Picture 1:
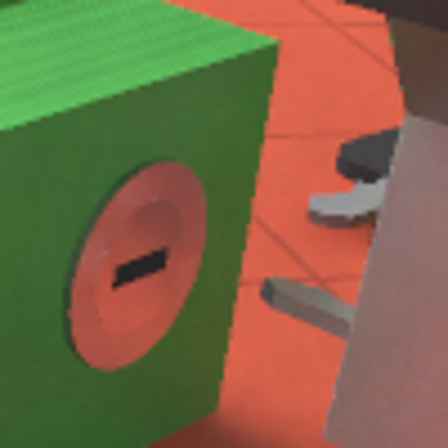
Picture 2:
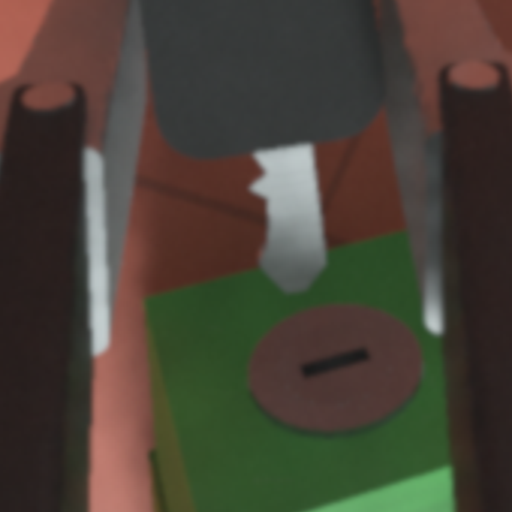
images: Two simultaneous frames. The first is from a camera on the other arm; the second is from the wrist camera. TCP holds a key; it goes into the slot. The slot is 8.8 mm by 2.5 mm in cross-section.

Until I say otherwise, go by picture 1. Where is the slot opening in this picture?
(140, 267)
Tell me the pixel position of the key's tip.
(267, 285)
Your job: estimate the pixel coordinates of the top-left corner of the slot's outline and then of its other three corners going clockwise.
(114, 266), (168, 245), (165, 268), (111, 290)
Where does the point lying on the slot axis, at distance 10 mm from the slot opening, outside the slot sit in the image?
(220, 301)
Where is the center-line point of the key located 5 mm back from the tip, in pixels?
(310, 304)
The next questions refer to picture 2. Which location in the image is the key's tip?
(295, 287)
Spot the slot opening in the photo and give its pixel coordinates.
(335, 362)
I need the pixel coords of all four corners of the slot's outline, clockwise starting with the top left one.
(298, 365), (365, 346), (371, 359), (304, 379)
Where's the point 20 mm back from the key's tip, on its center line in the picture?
(275, 130)
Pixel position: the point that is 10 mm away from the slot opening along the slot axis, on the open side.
(330, 287)
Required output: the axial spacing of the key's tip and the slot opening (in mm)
12
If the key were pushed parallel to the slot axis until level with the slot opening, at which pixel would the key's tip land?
(302, 379)
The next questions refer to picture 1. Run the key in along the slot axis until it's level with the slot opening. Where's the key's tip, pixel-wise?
(169, 245)
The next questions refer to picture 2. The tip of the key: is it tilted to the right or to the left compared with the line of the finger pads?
Right
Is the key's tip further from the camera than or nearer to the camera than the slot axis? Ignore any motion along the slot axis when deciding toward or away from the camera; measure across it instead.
Nearer
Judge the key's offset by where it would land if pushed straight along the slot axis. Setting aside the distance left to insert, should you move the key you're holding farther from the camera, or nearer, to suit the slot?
Farther
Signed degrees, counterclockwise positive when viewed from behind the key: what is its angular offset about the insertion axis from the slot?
-13
